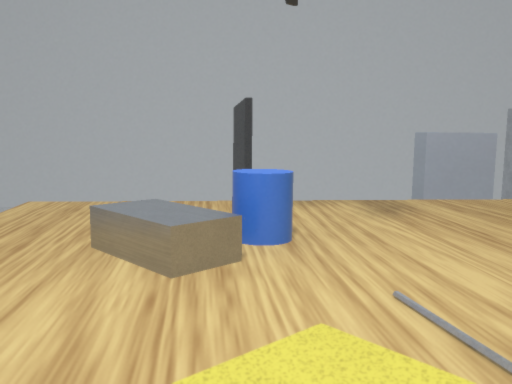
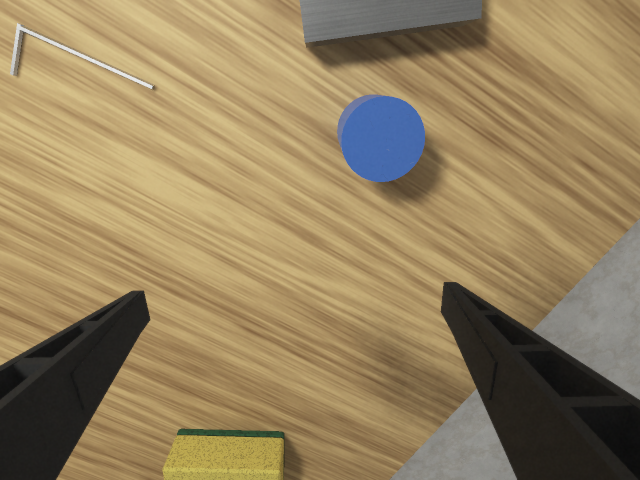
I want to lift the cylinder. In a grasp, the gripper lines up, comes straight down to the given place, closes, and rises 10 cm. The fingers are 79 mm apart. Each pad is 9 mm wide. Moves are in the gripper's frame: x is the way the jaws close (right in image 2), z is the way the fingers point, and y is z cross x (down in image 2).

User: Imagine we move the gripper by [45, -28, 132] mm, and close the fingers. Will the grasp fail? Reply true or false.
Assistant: false

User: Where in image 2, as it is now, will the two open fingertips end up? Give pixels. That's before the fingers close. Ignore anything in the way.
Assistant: [314, 136] and [456, 132]

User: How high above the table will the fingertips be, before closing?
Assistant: 40 mm

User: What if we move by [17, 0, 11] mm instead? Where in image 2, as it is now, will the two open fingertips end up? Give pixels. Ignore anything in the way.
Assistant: [220, 283] and [488, 275]
